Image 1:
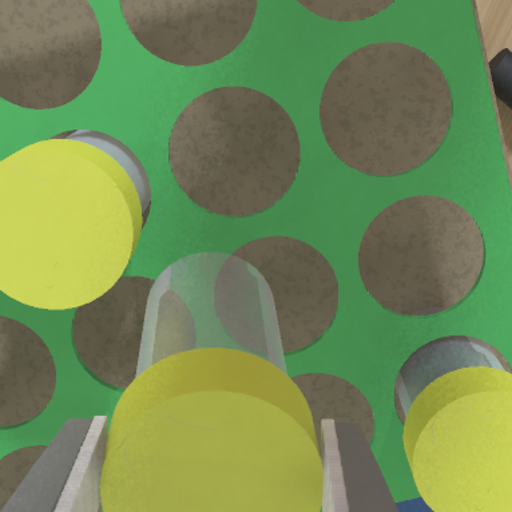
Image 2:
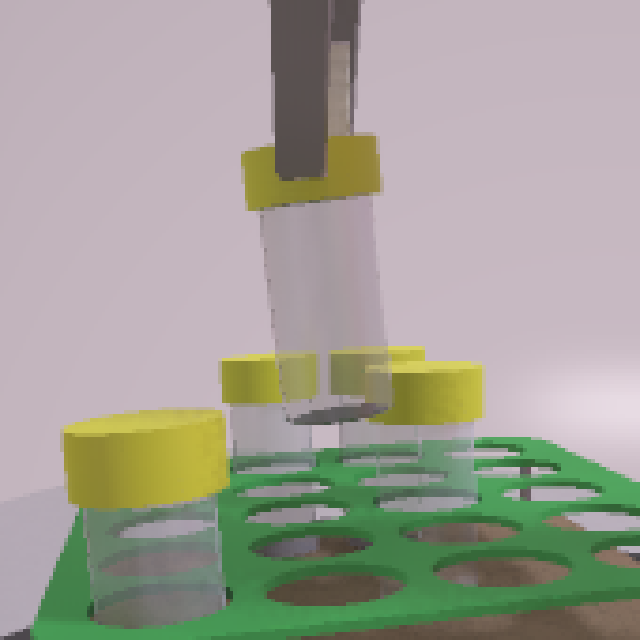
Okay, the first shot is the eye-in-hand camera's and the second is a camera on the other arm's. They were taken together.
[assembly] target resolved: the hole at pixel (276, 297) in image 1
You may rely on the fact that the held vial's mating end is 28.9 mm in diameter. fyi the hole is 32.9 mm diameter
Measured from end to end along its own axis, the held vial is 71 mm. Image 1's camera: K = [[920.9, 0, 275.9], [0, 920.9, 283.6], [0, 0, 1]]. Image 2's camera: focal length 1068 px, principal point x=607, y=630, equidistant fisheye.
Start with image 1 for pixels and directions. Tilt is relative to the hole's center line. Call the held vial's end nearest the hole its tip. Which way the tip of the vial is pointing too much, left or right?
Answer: It points too much to the left.

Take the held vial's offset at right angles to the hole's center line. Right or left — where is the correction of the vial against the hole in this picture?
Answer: Right

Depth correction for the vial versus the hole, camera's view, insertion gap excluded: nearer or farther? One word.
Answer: farther

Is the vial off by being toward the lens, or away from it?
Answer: Toward the lens, 5.3 mm.

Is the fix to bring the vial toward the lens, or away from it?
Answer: Away from the lens, 5.3 mm.

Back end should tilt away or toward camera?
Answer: toward

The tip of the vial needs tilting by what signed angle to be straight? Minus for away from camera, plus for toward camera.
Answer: -5°
